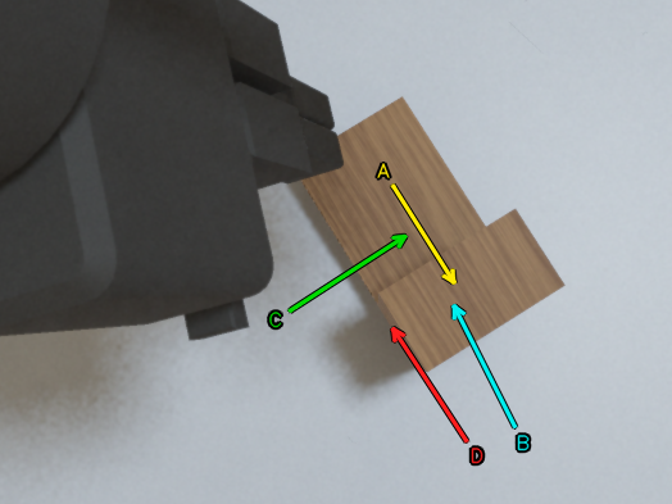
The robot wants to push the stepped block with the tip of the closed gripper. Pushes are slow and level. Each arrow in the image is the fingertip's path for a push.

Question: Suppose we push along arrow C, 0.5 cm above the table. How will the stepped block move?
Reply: It slides, and turns clockwise by about 35° (seen from above).
